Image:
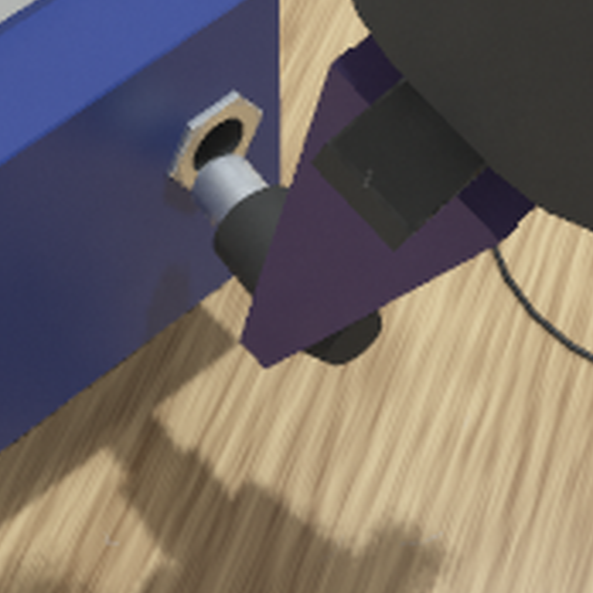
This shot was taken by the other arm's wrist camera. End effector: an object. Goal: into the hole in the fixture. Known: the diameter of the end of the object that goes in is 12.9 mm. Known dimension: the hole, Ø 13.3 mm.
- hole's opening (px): (218, 145)
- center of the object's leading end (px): (213, 174)
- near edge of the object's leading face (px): (204, 165)
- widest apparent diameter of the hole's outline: 68 px
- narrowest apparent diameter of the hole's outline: 33 px
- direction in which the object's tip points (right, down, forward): [-0.54, -0.67, 0.51]
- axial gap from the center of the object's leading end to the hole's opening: 4.8 mm
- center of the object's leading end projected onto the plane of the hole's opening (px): (197, 159)
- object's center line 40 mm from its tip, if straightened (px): (358, 304)
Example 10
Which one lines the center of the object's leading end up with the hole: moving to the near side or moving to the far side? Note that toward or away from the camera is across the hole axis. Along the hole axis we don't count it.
far side
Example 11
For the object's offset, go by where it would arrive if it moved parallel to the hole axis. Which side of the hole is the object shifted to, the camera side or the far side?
The camera side, 2.6 mm.
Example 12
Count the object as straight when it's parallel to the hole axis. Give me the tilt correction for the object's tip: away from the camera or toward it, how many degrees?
Toward the camera, 4°
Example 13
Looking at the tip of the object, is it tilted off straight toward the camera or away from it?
Away
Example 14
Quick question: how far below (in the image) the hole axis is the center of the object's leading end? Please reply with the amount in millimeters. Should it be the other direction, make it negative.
+4.7
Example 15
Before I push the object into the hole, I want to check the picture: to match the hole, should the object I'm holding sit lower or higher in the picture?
higher
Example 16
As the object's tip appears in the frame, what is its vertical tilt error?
Tip tilted up
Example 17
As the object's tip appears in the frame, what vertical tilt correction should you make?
Tip tilted down
